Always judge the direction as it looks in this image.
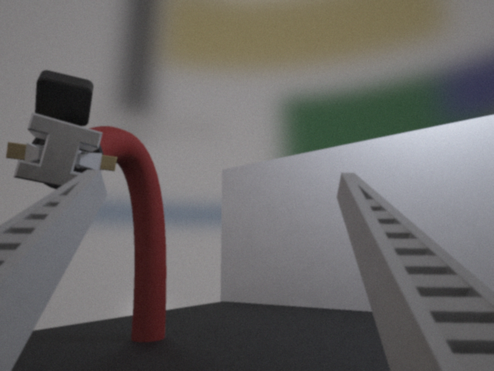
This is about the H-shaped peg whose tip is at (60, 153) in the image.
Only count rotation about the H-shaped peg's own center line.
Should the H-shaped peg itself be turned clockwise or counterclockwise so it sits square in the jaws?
Counterclockwise
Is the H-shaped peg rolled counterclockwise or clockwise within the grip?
Clockwise
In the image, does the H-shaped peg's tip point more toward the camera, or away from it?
Toward
